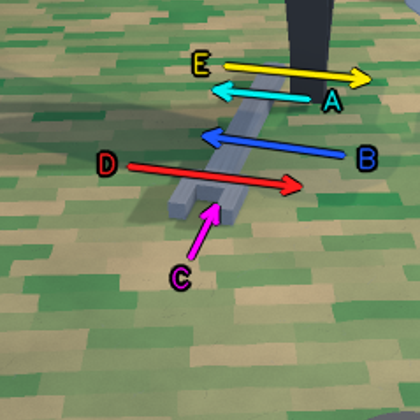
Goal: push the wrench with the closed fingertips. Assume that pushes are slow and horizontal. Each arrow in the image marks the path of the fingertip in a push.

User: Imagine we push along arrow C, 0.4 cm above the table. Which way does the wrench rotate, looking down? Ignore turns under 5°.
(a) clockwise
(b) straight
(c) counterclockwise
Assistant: b
